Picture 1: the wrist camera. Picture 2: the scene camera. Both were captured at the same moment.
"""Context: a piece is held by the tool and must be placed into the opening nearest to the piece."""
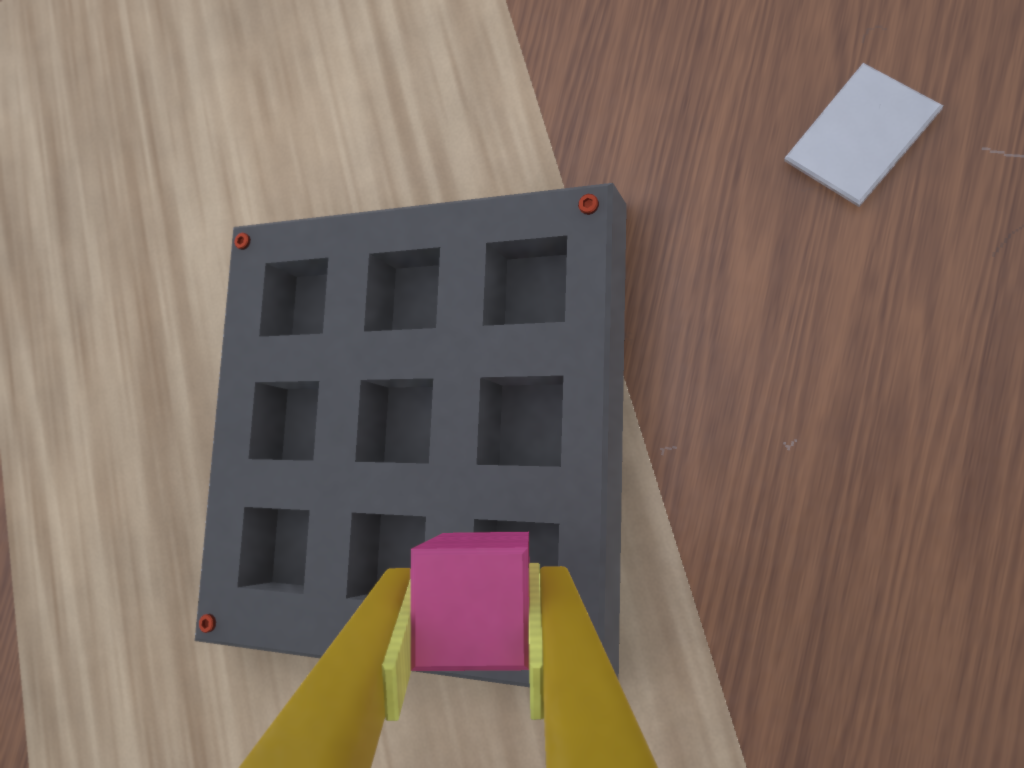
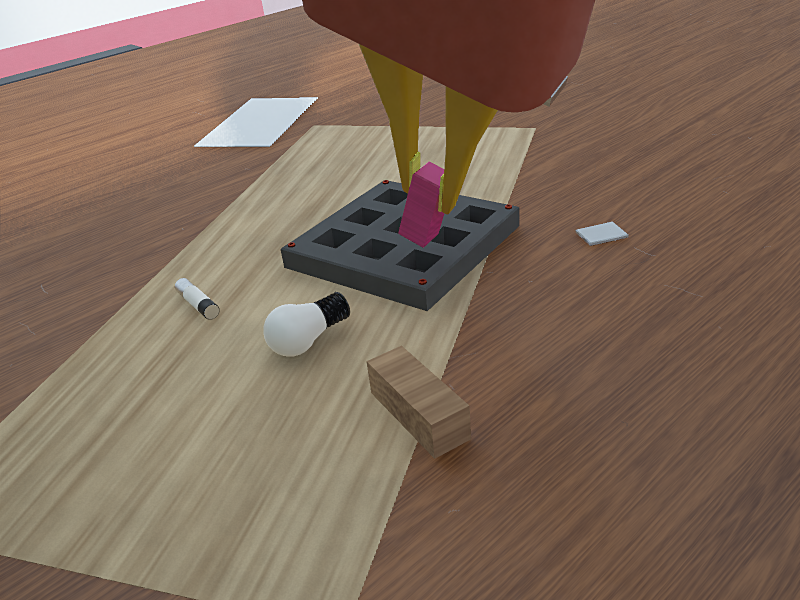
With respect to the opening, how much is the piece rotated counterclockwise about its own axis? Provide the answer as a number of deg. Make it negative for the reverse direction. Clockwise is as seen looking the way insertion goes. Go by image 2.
3

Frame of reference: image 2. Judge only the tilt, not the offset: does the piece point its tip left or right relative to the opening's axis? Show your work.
Tip at [418, 234]
30 mm back along its center line: [428, 195]
If it were straight, that would be at [414, 189]
The difference has a component of 14.1 px right
At about 1.73 px/mm, that's 14.1 / 1.73 = 8.2 mm
Its back end leans asin(8.2 / 30) = 16° that way, so its tip points left
=> Left

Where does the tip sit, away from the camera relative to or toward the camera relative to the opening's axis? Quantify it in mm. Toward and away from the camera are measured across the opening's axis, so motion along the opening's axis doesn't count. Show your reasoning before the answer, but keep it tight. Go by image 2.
Image 2: tip at [418, 234], opening at [419, 260]
Image 1: tip at [486, 575], opening at [514, 568]
Let g be the gap along the axis, d the offset away from image 2's camera, and s the offset to the right in image 2
s ≈ 0.7 mm
In image 2 it looks 15.6 mm out along the axis: 0.87 g + 0.5 d = 15.6
In image 1 it looks 0.4 mm across the axis (down is positive): -0.93 d - 0.36 s = 0.4
Solving: g = 18.3 mm, d = -0.7 mm
=> Toward, 0.7 mm

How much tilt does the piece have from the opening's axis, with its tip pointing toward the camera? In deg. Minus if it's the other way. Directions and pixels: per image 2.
-12

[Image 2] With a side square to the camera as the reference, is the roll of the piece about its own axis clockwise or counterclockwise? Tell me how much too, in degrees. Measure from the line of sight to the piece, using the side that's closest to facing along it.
Clockwise, 22°
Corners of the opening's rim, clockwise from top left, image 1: [474, 519], [559, 523], [556, 620], [470, 611]
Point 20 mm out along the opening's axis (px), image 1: [479, 575]
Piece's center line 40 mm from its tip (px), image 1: [471, 604]
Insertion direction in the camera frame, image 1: [0.37, 0.15, 0.92]
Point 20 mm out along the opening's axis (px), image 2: [416, 232]
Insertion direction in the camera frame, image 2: [0.09, 0.83, 0.54]
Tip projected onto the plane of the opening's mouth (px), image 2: [420, 261]
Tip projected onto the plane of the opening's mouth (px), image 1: [517, 568]
